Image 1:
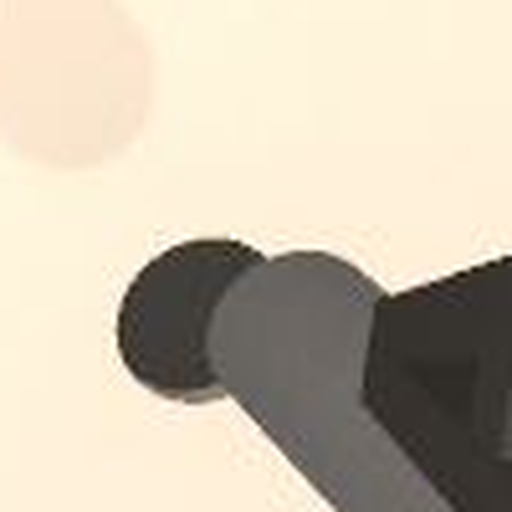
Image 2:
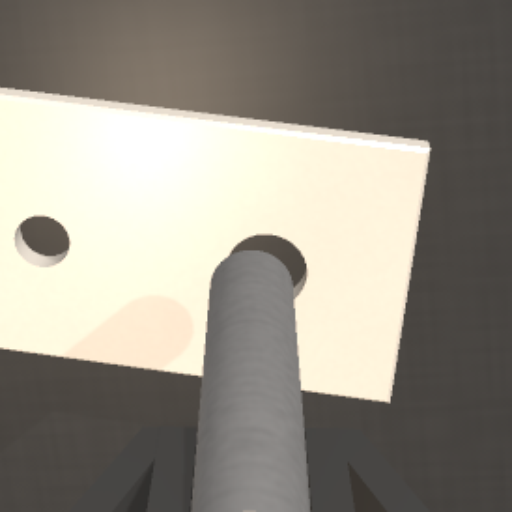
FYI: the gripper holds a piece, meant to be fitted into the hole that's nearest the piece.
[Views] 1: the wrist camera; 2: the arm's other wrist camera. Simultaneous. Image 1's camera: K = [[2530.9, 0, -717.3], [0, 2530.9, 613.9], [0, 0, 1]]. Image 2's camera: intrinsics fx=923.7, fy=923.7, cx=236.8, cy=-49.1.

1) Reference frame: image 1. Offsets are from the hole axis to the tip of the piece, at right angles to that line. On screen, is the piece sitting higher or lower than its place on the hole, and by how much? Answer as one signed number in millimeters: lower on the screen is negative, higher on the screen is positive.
+1.3 mm
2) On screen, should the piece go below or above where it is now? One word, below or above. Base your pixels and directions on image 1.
below
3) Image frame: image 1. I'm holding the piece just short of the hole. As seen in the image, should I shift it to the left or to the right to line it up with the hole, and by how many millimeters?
To the left, 2.2 mm
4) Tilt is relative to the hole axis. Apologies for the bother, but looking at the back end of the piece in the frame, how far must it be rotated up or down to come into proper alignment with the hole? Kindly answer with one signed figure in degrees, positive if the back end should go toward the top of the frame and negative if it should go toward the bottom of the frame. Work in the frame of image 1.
+3°
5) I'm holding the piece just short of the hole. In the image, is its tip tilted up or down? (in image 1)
Up
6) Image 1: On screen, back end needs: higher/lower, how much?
Higher, 3°
